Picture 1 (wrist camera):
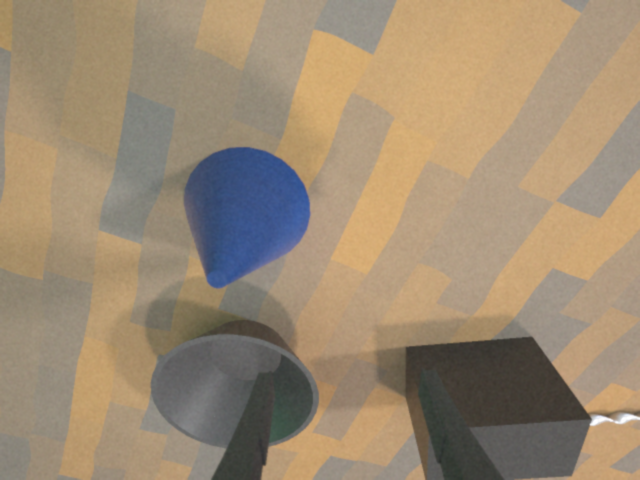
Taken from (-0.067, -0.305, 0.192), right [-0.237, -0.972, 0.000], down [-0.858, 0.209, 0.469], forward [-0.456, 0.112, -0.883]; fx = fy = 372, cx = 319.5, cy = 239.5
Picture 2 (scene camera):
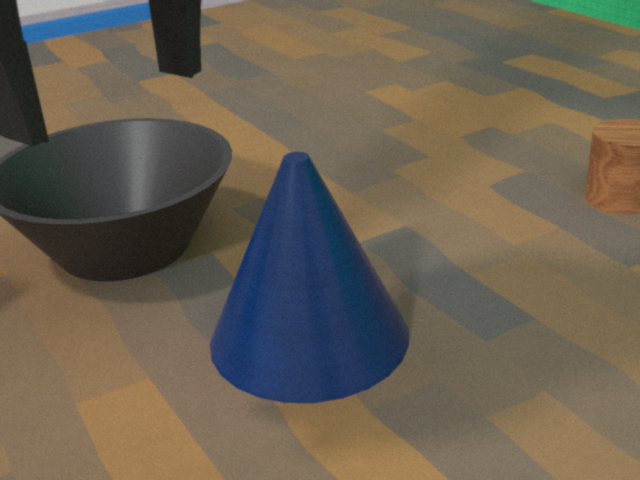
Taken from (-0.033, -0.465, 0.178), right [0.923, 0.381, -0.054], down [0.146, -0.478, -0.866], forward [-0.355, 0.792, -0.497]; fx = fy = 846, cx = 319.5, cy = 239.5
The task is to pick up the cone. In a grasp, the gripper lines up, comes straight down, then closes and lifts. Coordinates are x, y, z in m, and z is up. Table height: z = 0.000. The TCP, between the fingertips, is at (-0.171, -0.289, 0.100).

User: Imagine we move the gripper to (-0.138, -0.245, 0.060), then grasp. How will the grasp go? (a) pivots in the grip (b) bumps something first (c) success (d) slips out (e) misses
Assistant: c

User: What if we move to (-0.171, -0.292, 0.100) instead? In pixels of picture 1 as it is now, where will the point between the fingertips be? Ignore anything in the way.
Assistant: (355, 380)

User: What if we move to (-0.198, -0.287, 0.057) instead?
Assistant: (349, 349)

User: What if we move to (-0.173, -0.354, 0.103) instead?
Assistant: (545, 360)

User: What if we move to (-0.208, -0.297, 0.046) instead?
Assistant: (370, 343)

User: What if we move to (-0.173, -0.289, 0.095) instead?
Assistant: (346, 374)

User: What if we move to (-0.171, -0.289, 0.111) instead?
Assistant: (348, 411)
